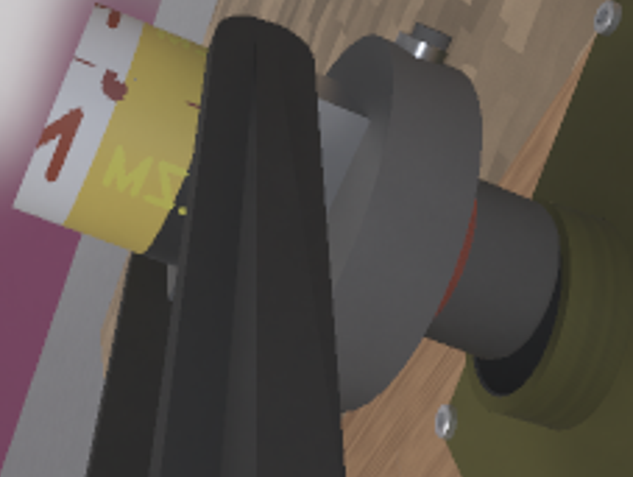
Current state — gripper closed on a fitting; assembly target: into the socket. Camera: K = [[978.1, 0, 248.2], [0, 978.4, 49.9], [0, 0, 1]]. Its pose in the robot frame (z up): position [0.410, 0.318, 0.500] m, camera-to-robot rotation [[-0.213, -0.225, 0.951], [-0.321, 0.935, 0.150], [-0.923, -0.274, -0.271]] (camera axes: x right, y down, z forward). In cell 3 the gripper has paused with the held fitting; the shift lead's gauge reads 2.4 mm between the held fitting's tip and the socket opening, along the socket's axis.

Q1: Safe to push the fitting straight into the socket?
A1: Not yet. Swing the fitting's tail end 4° toward the bottom of the picture and 3° further from the camera, pivoting on its tip. Move the fitting 0.0035 m toward the bottom of the picture and 0.0030 m further from the camera. Then push it straight in.
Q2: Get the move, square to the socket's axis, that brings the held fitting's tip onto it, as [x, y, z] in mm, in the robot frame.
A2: [1.8, 4.2, -0.3]
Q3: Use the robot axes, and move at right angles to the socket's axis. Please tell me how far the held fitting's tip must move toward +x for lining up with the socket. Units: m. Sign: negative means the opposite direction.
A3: 0.0018
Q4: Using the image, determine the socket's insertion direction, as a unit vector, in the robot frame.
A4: [-0.16, 0.00, -0.99]
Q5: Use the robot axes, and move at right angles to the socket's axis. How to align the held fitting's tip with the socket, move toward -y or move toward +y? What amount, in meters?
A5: 0.0042 m +y
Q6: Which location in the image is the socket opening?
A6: [513, 302]
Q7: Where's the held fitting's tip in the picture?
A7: [513, 280]
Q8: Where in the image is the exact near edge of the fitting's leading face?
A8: [553, 292]
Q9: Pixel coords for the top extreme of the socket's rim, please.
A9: [534, 216]
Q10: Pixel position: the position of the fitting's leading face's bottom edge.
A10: [489, 356]
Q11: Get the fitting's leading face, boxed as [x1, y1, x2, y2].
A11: [472, 206, 559, 357]
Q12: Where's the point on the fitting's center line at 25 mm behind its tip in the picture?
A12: [379, 229]
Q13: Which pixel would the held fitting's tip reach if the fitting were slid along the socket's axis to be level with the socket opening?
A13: [526, 284]
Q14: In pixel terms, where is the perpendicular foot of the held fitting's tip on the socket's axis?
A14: [500, 298]
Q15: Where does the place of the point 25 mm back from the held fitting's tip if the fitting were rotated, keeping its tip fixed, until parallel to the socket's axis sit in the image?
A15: [374, 238]
